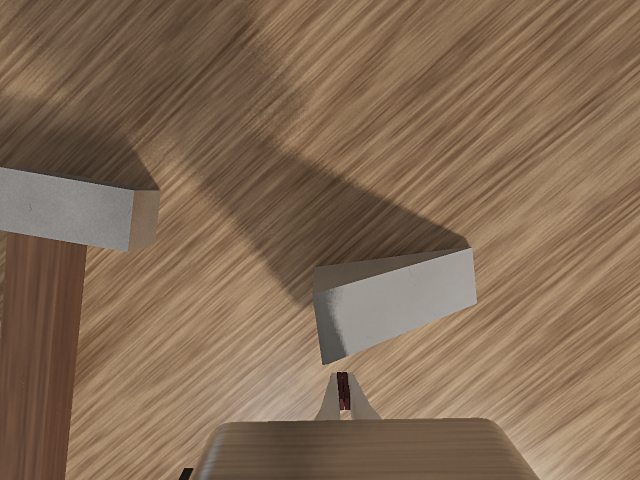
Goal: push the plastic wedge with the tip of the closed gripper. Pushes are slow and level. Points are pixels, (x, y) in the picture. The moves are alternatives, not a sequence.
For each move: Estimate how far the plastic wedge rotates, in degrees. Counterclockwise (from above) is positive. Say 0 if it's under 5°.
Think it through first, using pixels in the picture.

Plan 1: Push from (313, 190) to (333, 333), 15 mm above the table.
Center of mass: (377, 296)
Looking along the push, its line passes 21 mm right of the center of mass.
Pushing on the right turns it counterclockwise.
Answer: 45

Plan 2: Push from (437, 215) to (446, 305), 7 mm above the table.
Center of mass: (377, 296)
Looking along the push, its line passes 31 mm left of the center of mass.
Pushing on the left turns it clockwise.
Answer: -34
